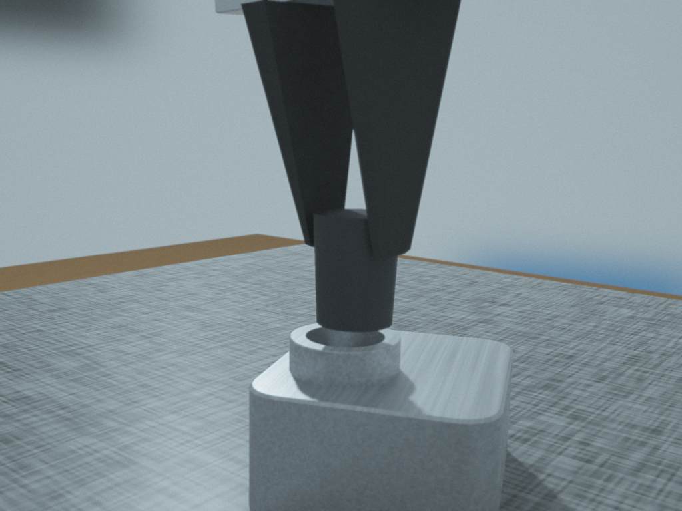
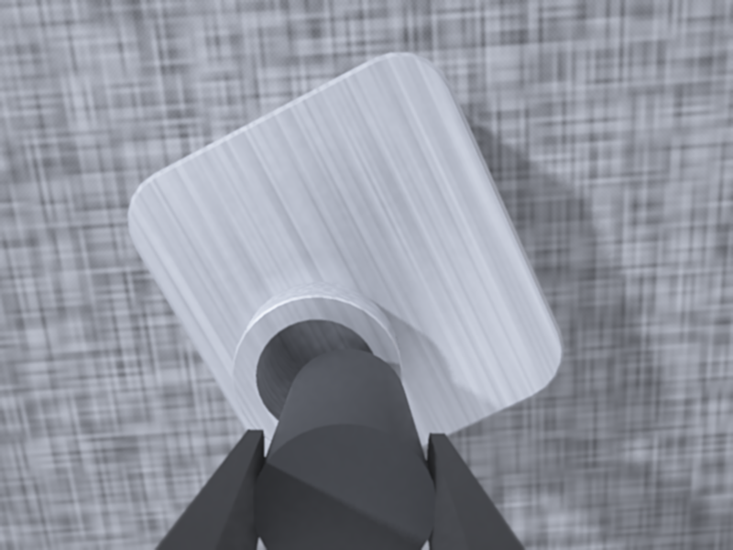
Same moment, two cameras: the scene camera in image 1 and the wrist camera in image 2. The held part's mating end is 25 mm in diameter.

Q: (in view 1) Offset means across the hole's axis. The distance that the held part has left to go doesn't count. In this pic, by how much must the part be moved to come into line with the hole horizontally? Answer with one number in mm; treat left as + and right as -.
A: +2.7 mm
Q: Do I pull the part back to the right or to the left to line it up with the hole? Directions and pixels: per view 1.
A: left
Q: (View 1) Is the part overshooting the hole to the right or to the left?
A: right
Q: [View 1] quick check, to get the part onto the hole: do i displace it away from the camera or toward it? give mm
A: away from the camera, 6.4 mm
